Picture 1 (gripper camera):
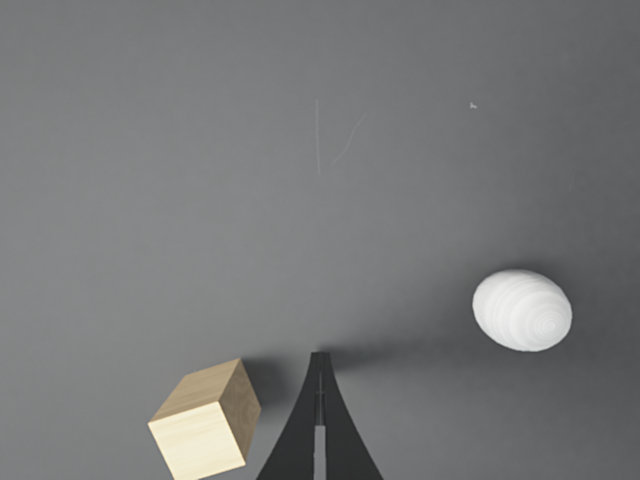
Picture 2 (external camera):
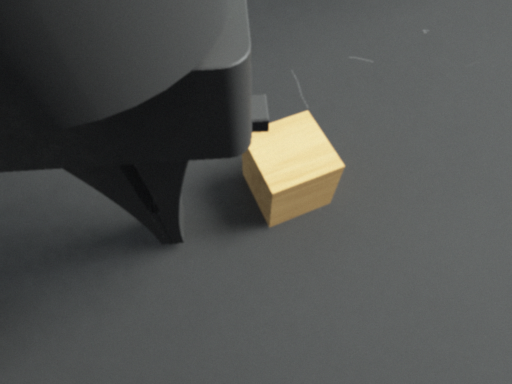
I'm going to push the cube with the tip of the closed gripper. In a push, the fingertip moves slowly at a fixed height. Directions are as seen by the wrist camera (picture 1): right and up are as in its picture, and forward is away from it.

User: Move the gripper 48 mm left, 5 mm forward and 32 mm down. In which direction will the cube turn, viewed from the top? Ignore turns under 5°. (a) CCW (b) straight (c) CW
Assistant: c

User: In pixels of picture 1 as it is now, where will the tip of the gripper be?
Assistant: (239, 415)
